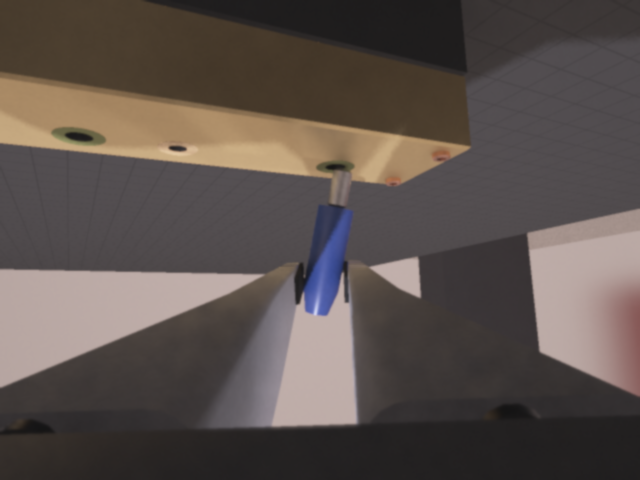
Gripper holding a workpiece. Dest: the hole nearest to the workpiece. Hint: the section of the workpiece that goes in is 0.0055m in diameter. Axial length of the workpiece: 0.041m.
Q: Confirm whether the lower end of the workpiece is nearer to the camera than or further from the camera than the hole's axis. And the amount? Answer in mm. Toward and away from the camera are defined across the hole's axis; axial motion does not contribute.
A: 0.3 mm further
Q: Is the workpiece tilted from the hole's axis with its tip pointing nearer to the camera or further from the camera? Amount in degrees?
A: 11° nearer
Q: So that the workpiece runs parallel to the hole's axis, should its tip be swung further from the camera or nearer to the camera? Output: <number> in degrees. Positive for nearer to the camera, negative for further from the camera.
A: -11
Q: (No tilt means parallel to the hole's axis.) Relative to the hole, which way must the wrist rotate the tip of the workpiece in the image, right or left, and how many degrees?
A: Left, 13 degrees
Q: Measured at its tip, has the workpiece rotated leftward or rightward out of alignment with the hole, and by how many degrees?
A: Rightward, 13°
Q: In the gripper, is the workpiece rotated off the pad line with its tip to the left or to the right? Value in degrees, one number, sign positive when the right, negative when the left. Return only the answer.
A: 13
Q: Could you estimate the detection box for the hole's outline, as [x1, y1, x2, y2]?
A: [325, 163, 345, 170]
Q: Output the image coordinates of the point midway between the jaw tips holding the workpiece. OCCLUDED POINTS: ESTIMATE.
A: (323, 273)
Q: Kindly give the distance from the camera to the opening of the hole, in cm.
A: 13.4 cm
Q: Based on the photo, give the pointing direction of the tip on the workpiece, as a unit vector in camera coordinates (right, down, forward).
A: [0.19, -0.98, -0.02]
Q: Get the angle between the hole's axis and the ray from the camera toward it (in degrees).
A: 71
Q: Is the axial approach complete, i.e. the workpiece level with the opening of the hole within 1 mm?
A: yes
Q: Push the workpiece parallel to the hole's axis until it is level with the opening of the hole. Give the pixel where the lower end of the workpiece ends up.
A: (343, 167)
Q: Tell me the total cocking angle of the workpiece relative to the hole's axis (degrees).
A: 17
